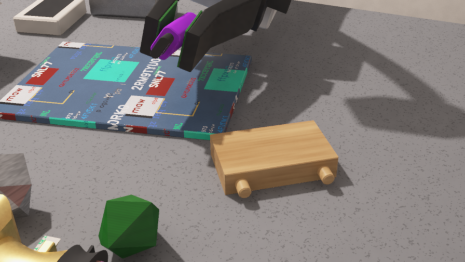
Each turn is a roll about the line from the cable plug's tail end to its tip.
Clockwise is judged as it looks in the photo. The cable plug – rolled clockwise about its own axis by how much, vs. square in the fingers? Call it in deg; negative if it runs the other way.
+18.5
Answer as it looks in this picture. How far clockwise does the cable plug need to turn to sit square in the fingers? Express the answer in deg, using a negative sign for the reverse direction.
-18.5
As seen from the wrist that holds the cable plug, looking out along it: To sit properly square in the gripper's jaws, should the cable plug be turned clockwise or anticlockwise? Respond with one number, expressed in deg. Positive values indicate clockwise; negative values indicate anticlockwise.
+18.5
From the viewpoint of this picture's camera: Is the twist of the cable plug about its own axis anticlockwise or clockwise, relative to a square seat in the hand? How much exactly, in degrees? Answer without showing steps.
Clockwise, 18.5°
